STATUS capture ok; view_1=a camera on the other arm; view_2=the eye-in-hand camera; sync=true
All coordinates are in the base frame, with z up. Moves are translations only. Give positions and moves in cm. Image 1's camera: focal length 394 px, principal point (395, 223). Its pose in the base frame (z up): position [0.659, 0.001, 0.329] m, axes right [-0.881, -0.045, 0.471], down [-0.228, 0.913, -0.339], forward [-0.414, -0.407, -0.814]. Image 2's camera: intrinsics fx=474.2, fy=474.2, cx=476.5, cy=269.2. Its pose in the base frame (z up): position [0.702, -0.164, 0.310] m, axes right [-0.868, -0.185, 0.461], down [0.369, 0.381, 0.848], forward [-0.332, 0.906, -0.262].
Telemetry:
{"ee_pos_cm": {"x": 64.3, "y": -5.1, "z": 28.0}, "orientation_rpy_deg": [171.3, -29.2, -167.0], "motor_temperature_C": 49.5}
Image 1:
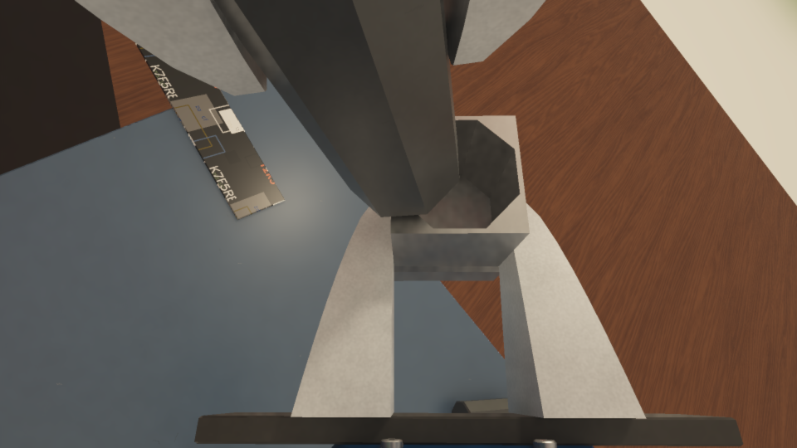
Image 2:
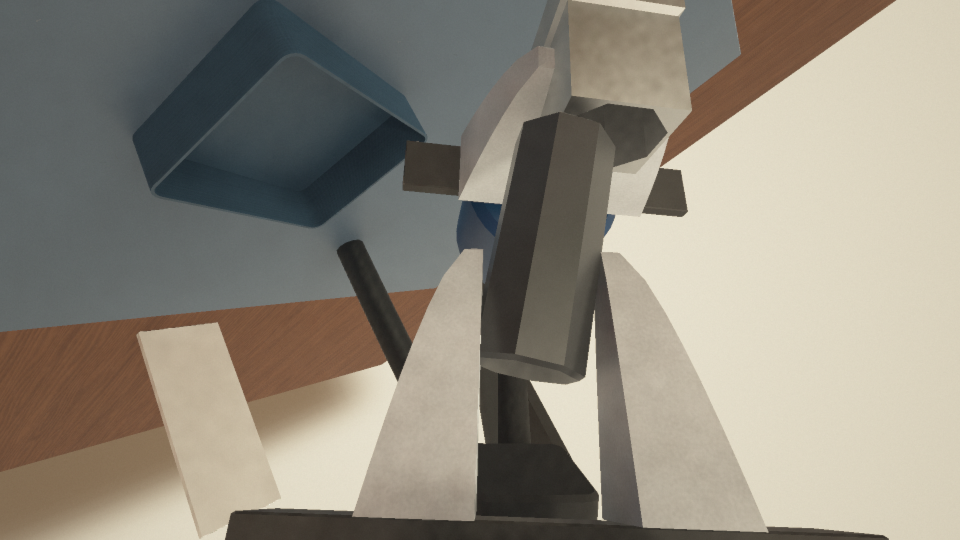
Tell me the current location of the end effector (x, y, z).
{"x": 64.3, "y": -5.1, "z": 28.0}

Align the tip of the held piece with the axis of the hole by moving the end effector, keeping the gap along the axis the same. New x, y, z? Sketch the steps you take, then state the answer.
Now at {"x": 64.3, "y": -5.1, "z": 28.0}
Move by {"x": -1.2, "y": -0.1, "z": 0.7}
x: 64.3 - 1.2 = 63.1
y: -5.1 - 0.1 = -5.2
z: 28.0 + 0.7 = 28.7
Answer: {"x": 63.1, "y": -5.2, "z": 28.7}

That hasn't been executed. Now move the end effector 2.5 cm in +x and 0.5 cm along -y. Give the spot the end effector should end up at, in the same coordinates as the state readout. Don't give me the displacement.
{"x": 66.8, "y": -5.6, "z": 28.0}
